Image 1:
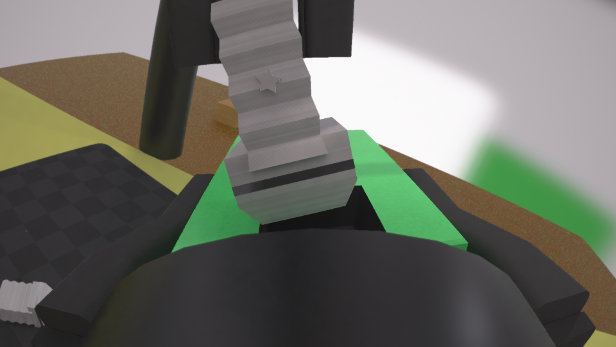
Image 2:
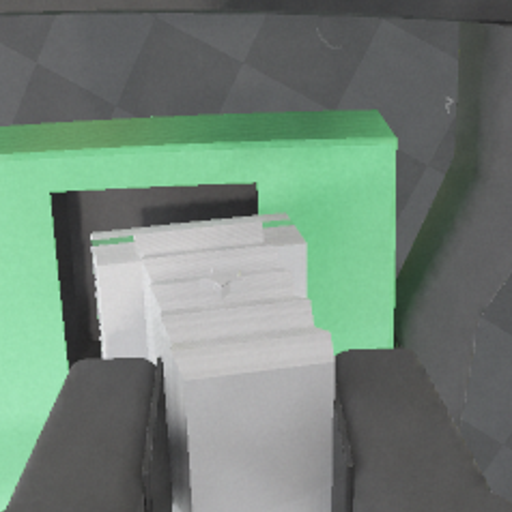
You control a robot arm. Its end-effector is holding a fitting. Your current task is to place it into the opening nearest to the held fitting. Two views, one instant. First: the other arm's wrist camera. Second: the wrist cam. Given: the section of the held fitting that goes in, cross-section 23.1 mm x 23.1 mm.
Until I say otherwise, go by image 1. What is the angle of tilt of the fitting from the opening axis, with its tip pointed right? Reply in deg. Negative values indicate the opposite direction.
+11
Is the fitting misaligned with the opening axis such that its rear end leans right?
No
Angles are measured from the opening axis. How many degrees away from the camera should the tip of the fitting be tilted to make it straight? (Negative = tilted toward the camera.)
4°
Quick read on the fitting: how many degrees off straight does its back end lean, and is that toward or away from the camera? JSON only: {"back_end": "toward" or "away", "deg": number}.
{"back_end": "away", "deg": 4}
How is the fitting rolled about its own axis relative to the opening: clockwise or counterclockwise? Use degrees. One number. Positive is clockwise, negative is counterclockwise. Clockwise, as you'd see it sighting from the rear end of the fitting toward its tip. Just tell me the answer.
0
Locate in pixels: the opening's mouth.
(317, 209)
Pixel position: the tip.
(302, 200)
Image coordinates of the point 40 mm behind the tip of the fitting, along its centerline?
(258, 23)
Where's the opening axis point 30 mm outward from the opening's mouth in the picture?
(314, 75)
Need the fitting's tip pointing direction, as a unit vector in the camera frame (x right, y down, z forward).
[0.22, 0.93, 0.28]
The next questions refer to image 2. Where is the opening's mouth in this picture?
(159, 283)
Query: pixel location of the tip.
(185, 290)
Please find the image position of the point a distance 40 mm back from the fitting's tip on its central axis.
(254, 468)
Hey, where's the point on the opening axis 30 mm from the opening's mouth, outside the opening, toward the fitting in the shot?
(142, 385)
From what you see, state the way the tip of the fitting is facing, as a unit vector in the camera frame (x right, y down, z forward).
[-0.19, -0.48, 0.86]
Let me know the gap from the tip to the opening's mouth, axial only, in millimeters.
3 mm
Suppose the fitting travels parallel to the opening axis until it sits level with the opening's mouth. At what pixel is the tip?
(186, 284)
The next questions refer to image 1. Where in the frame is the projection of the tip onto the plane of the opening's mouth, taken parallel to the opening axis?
(302, 210)
